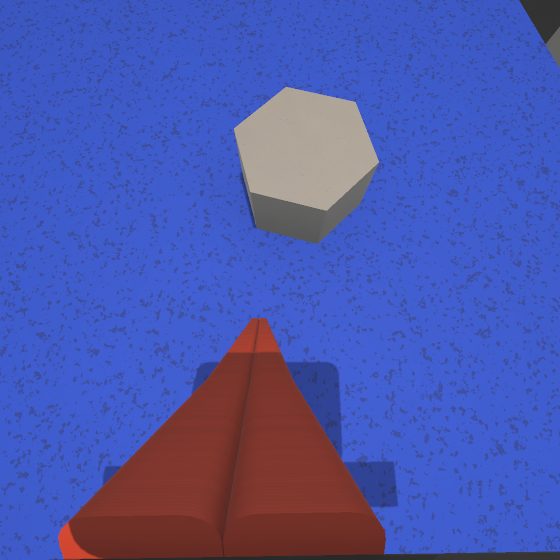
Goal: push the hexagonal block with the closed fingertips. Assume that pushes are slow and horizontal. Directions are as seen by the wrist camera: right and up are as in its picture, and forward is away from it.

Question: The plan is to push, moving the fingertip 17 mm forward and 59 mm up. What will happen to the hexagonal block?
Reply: It slides, and turns clockwise by about 15° (seen from above).
